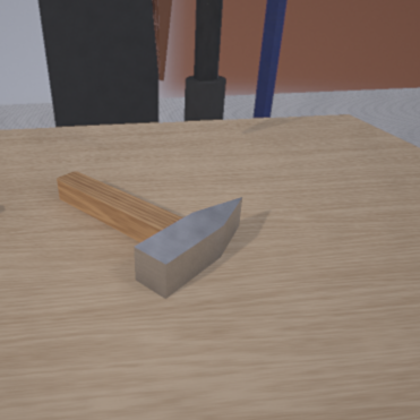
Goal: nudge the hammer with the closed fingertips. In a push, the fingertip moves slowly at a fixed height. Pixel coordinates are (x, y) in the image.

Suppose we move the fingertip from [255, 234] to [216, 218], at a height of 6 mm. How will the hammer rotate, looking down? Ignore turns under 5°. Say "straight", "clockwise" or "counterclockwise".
counterclockwise
